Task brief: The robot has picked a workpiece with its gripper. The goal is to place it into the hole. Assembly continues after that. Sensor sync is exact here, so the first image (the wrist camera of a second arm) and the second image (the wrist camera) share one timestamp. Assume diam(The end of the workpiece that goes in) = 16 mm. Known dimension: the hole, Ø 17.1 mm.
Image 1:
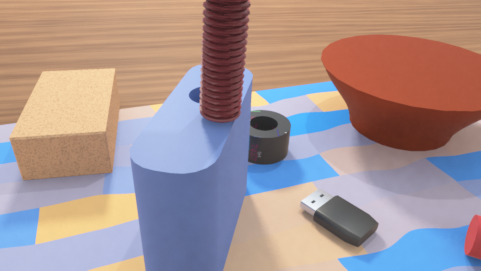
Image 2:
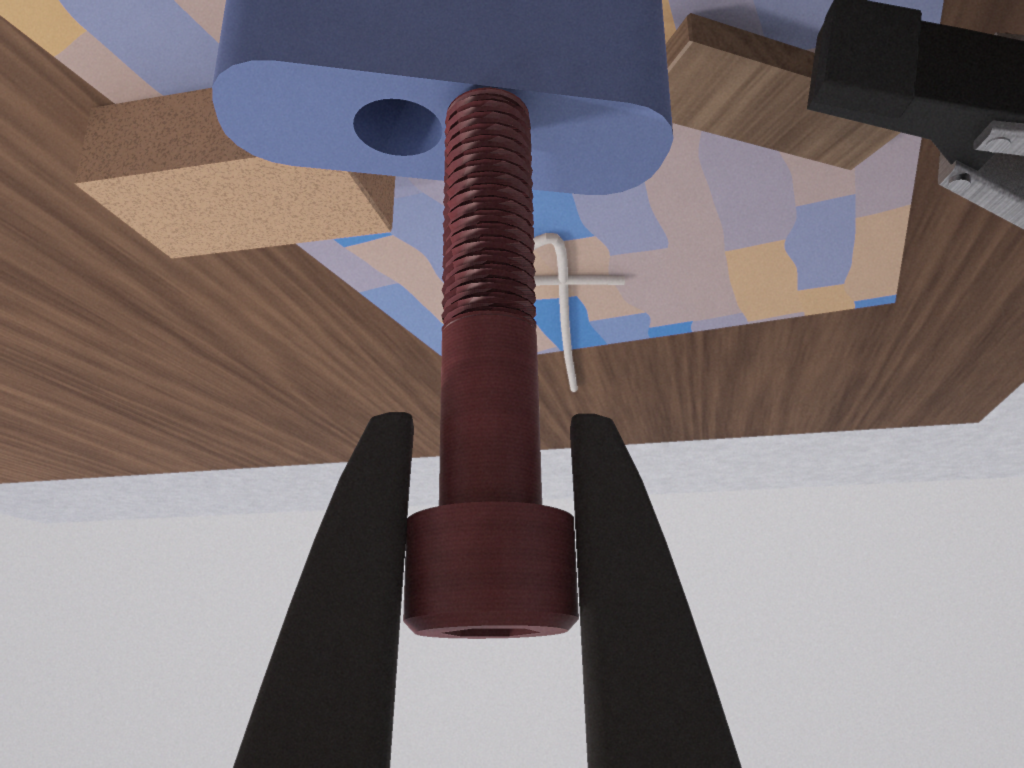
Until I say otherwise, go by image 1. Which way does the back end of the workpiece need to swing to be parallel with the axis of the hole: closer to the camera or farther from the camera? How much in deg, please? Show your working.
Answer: If it were straight, the workpiece would be seen about 61° from end-on
It's seen about 59° from end-on
Its back end leans 61 - 59 = 2° closer to the camera, so its tip points farther from the camera
So: 2° farther
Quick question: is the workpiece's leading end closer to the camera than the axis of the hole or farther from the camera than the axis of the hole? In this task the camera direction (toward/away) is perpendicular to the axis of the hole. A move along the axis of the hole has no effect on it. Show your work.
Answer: Image 1: tip at (219,112), hole at (209,94)
Image 2: tip at (487,116), hole at (398,128)
Let g be the gap along the axis, d the offset away from image 1's camera, and s the offset to the right in image 1
s ≈ 4.3 mm
In image 1 it looks -6.7 mm out along the axis: 0.89 g + 0.45 d - 0.01 s = -6.7
In image 2 it looks 16.2 mm across the axis (right is positive): -0.97 d - 0.25 s = 16.2
Solving: g = 1.5 mm, d = -17.8 mm
So: Closer
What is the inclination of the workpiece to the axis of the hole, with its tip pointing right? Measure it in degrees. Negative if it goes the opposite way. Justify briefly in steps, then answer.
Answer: Tip at (219,112)
30 mm back along its center line: (224,36)
If it were straight, that would be at (220,35)
The difference has a component of 4.0 px right
At about 2.94 px/mm, that's 4.0 / 2.94 = 1.4 mm
Its back end leans asin(1.4 / 30) = 3° that way, so its tip points left
So: -3
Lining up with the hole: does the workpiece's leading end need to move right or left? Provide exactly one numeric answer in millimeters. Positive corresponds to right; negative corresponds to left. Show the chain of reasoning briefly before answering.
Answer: Tip at (219,112), hole at (209,94)
Gap along the axis ≈ 1.6 mm
Pushed straight in, it lands at (219,116)
Its miss has a component of 10.7 px right
Scale that way ≈ 2.5 px/mm
Offset = 10.7 / 2.5 = 4.3 mm
So: -4.3
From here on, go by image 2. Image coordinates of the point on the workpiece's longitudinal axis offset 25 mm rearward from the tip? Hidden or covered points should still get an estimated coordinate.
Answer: (488,230)
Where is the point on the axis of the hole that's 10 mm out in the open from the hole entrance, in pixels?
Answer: (395,172)
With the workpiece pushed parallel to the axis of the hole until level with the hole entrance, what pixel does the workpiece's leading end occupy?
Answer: (487,108)
